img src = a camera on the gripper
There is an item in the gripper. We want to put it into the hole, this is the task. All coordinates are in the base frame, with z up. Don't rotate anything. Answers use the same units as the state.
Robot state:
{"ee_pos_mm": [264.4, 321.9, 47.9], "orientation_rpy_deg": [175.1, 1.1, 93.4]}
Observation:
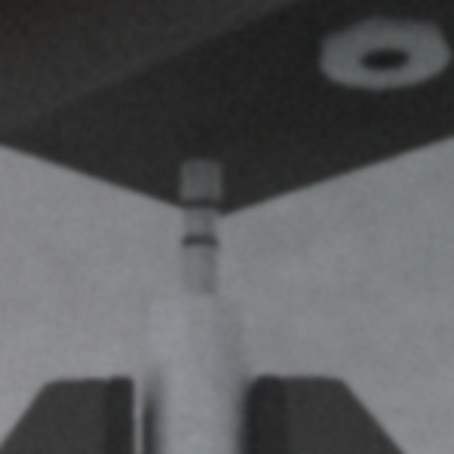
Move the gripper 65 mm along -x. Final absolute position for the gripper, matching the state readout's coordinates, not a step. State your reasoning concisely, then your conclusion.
Now at [264.4, 321.9, 47.9]
Move by [-65.0, 0.0, 0.0]
x: 264.4 - 65.0 = 199.4
y: 321.9 + 0.0 = 321.9
z: 47.9 + 0.0 = 47.9
Answer: [199.4, 321.9, 47.9]
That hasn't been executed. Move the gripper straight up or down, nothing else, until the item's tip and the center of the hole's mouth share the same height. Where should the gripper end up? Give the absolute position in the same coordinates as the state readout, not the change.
[264.4, 321.9, 47.7]
